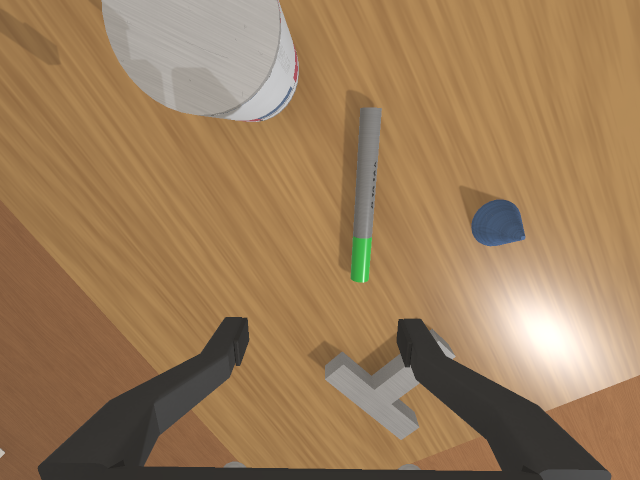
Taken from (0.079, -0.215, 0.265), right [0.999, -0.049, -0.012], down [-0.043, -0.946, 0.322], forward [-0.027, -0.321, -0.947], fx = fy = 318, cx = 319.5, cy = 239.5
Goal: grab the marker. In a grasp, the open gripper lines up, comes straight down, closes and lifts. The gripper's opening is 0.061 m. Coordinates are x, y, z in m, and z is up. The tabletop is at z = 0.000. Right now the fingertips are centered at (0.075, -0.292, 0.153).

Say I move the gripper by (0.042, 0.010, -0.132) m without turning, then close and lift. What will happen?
The fingers miss it, and close on air.

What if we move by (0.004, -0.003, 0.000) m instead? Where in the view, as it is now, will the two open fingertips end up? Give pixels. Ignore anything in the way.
(257, 333) and (405, 335)
